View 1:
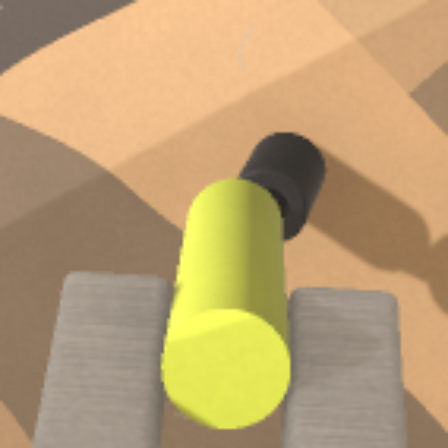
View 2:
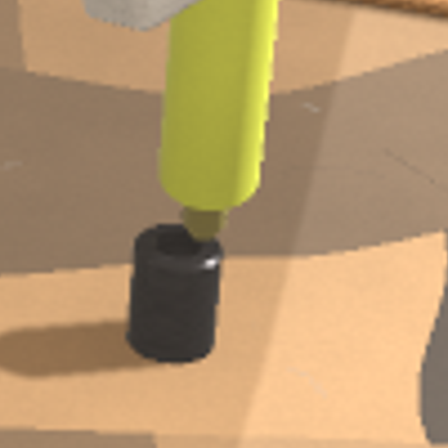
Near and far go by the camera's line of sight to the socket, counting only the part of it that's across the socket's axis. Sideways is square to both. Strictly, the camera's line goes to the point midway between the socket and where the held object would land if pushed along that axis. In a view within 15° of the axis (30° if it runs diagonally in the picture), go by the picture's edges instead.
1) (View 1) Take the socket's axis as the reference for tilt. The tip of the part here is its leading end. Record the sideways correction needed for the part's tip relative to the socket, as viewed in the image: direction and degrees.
Right, 6.8°

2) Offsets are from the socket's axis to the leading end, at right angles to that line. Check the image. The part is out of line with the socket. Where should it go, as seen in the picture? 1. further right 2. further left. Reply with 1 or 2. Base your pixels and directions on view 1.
1

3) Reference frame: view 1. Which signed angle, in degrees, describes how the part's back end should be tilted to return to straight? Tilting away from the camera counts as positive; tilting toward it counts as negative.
+14.4°
